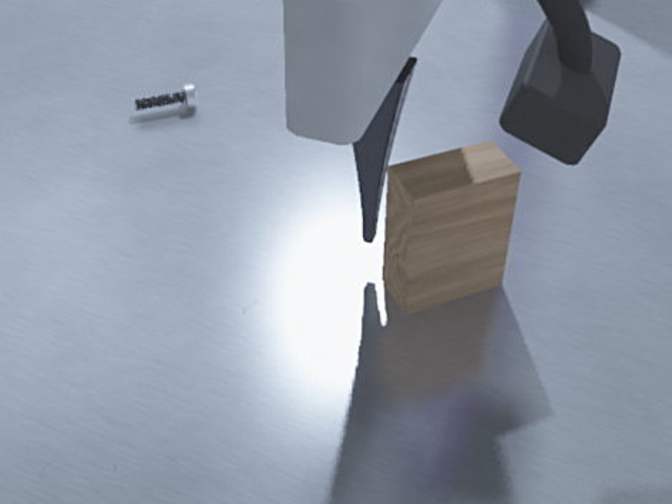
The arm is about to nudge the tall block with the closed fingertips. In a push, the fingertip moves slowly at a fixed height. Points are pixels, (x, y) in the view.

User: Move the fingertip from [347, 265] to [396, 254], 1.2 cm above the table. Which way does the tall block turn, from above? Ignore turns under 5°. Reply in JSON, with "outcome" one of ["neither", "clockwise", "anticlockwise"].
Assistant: {"outcome": "clockwise"}
